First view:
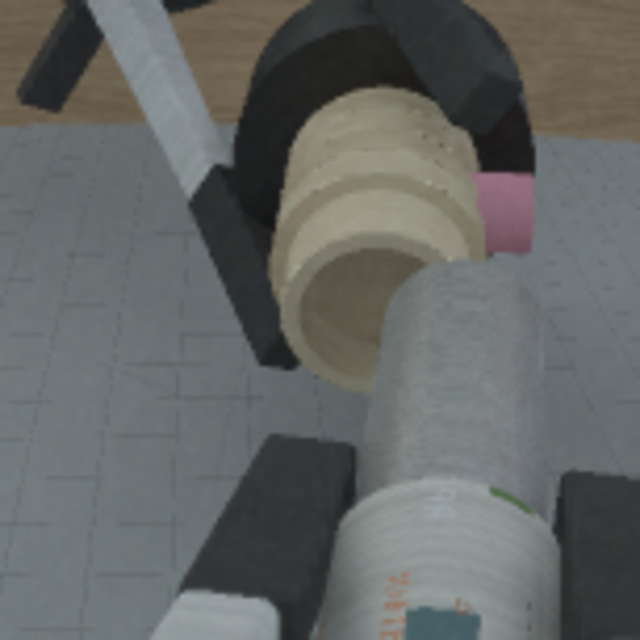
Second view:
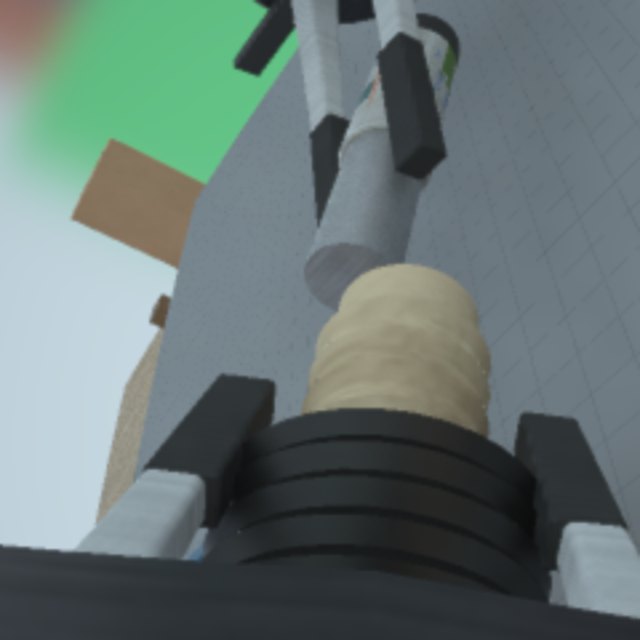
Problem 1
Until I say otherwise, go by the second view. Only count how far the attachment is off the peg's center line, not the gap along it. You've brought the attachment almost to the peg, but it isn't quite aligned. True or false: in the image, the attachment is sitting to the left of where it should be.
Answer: False
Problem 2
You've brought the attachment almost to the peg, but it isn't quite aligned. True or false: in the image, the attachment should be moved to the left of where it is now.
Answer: True
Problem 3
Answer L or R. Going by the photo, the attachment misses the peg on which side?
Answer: R
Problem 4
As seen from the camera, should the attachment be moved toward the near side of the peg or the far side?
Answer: far
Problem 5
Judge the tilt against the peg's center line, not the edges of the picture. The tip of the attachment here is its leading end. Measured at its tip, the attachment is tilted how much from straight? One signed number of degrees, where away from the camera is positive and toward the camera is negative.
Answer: +4°
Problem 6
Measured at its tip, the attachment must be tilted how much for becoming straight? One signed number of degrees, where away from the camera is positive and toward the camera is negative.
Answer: -4°
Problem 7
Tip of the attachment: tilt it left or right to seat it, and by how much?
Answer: Right by 2°
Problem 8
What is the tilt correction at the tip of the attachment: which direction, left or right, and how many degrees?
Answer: Right, 2°
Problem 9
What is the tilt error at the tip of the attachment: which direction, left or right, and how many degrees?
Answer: Left, 2°
